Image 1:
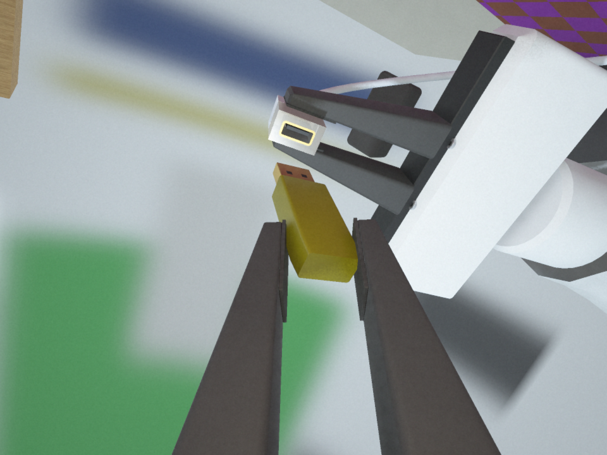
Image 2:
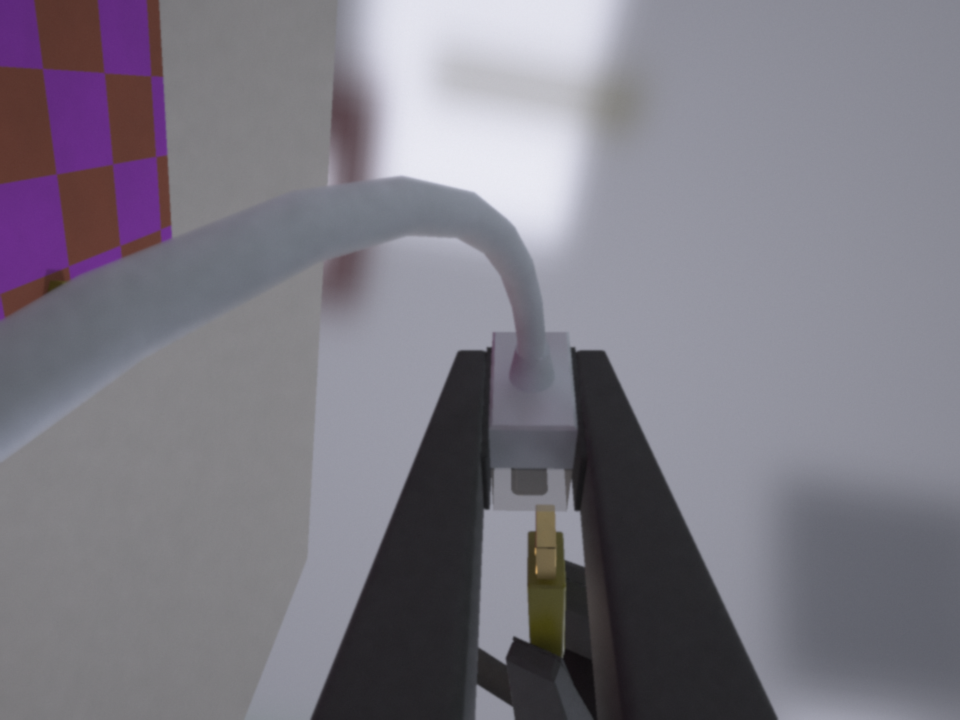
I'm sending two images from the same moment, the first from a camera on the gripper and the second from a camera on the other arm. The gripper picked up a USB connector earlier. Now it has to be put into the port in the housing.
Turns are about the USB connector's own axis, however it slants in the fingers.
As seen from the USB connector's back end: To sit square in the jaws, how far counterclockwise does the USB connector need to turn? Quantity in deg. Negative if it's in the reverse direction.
23
